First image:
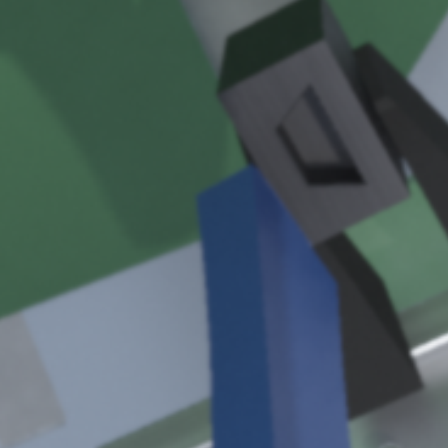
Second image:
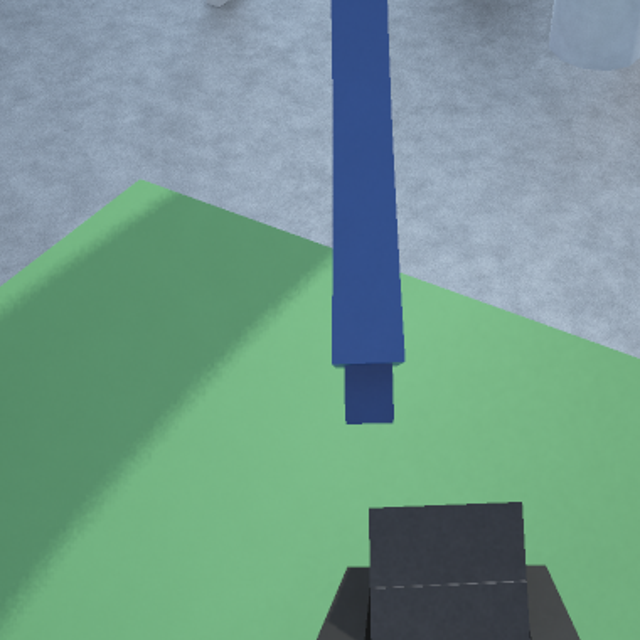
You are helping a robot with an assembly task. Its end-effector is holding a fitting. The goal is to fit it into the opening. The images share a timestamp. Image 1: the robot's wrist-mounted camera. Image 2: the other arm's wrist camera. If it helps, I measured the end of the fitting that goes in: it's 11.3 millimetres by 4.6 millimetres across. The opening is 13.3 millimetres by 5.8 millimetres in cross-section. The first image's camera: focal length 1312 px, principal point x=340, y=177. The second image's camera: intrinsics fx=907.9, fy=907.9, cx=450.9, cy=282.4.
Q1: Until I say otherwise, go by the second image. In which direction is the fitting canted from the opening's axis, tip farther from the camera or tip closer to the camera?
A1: Farther

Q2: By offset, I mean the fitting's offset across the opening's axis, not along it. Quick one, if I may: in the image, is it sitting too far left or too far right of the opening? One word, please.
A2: left

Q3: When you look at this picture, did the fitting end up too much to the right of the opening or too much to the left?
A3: left

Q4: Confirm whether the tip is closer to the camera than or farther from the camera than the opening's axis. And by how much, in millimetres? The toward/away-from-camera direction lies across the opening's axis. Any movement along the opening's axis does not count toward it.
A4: Closer, 1.4 mm

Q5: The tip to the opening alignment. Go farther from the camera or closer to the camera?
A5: Farther

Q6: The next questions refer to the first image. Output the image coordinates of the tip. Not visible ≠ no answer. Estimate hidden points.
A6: x=265, y=213

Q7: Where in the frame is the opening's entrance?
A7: x=315, y=147

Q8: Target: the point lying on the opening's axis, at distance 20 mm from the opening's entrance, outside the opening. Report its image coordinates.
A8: x=318, y=218

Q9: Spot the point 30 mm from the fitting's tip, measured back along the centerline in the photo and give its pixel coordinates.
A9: x=280, y=385

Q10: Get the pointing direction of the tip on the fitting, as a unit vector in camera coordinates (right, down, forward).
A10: [-0.09, -0.48, 0.87]

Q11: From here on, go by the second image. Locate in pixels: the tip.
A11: x=368, y=422

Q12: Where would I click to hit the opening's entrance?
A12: x=440, y=505

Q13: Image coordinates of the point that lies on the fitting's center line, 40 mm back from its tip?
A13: x=359, y=34

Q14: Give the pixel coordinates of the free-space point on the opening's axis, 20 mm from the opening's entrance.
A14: x=433, y=308

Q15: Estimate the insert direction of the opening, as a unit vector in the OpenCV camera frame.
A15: [0.04, 0.97, -0.24]

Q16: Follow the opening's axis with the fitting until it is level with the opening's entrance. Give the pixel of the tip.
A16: x=370, y=508

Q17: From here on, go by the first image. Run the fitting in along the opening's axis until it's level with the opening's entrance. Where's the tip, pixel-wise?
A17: x=267, y=184

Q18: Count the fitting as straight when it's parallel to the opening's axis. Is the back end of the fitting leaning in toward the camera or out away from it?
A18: away

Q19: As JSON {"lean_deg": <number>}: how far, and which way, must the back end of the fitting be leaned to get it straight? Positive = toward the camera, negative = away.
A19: {"lean_deg": 7}

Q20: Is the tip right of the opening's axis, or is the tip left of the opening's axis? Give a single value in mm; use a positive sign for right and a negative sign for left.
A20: -5.4

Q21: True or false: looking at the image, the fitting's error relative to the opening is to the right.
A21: False
